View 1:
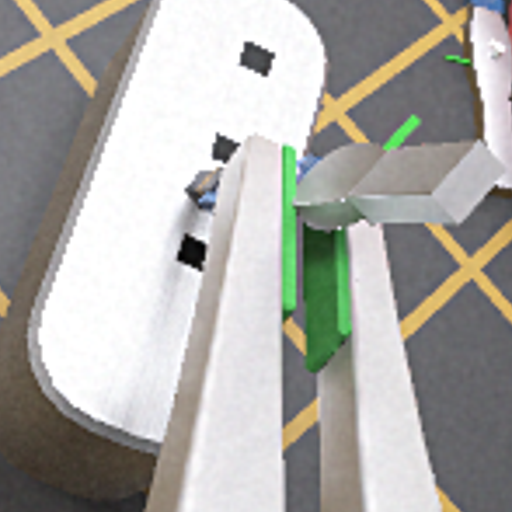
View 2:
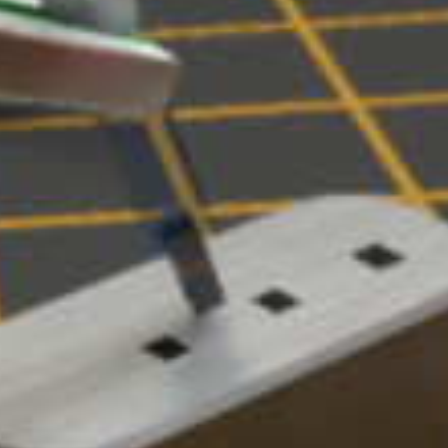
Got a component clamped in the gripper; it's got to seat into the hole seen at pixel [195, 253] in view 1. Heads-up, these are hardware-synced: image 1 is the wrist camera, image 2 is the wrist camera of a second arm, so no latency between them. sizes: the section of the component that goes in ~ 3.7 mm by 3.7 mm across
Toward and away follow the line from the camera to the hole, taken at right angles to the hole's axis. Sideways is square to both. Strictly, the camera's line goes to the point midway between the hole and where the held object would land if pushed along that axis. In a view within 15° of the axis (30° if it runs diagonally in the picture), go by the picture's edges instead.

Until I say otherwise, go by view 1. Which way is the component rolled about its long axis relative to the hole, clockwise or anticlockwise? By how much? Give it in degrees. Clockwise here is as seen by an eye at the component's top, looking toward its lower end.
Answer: Hard to tell from this view: somewhere between 39.0 degrees clockwise and 10.0 degrees clockwise. A closer look or another angle would help.
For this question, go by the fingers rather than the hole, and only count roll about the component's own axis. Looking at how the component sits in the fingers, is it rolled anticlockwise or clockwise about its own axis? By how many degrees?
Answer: Unclear from this view: somewhere between 46.0 degrees clockwise and 16.0 degrees clockwise. A closer look or another angle would help.
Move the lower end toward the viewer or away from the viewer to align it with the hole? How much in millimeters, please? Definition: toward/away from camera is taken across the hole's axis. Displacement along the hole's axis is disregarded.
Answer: Toward, 6.2 mm
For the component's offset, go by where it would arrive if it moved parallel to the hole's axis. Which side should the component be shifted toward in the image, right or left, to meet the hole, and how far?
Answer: Right, 4.8 mm
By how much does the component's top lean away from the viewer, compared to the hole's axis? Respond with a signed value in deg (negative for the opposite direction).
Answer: -23.7
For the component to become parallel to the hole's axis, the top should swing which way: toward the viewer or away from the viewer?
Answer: Away
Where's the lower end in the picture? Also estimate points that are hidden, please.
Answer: (201, 189)
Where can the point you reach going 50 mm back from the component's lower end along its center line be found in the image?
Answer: (347, 186)
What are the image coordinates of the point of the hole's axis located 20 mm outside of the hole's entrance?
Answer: (261, 184)
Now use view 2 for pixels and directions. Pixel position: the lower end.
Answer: (205, 299)
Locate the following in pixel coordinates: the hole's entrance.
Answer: (166, 348)
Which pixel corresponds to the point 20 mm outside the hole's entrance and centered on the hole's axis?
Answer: (176, 182)
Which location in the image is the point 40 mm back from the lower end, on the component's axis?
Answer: (103, 39)
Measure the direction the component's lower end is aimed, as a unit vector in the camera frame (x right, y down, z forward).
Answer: [0.39, 0.57, 0.73]
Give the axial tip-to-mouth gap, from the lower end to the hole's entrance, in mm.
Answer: 2.3 mm
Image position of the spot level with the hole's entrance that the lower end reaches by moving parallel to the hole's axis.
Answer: (204, 317)
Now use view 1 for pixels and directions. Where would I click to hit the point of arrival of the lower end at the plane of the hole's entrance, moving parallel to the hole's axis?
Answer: (194, 197)
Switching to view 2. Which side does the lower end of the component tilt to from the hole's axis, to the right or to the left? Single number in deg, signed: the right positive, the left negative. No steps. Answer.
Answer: 16.4
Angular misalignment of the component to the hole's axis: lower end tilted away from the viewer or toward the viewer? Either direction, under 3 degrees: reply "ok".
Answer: Away
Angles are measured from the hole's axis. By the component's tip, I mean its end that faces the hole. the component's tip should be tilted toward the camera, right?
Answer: yes
